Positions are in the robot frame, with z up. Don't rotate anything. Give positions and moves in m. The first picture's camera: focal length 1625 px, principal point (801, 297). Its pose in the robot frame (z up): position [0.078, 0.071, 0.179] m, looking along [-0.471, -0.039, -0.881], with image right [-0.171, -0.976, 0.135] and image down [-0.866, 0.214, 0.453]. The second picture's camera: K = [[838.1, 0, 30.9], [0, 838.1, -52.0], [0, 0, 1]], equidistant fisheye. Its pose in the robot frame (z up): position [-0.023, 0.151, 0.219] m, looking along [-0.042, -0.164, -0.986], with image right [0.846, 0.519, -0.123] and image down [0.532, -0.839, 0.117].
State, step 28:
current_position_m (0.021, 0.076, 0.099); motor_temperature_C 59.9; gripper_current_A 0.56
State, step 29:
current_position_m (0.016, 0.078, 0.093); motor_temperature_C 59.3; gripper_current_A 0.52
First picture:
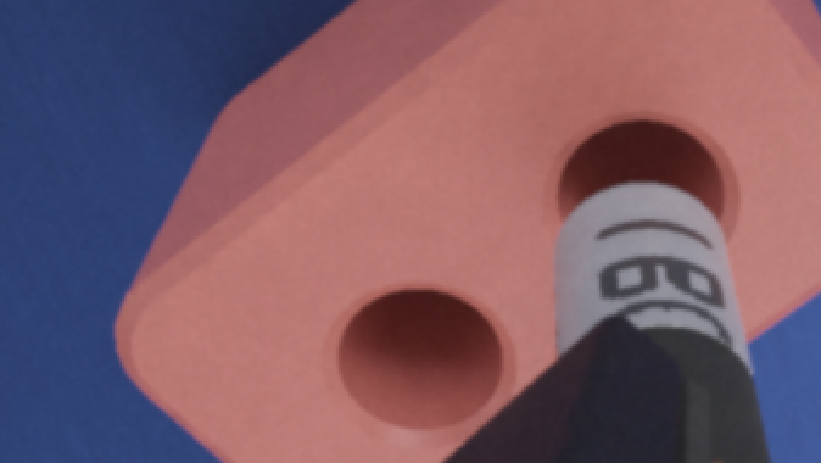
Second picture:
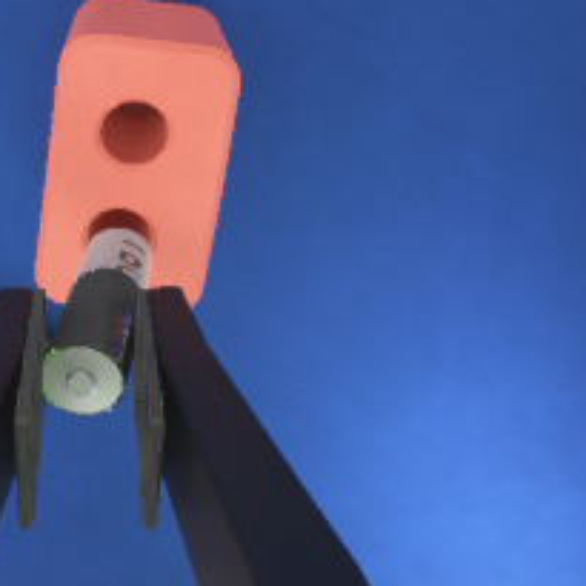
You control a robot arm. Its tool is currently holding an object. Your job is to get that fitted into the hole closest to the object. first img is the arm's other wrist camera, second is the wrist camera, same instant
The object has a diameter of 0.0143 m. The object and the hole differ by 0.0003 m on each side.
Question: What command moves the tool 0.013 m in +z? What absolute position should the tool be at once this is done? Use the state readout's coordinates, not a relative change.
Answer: (0.016, 0.078, 0.106)

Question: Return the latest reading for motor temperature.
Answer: 59.3 C

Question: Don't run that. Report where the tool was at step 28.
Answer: (0.021, 0.076, 0.099)

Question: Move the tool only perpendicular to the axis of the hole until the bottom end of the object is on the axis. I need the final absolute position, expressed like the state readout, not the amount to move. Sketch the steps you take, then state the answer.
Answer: Now at (0.016, 0.078, 0.093)
Move by (0.000, -0.001, 0.000)
x: 0.016 + 0.000 = 0.016
y: 0.078 - 0.001 = 0.077
z: 0.093 + 0.000 = 0.093
Answer: (0.016, 0.077, 0.093)
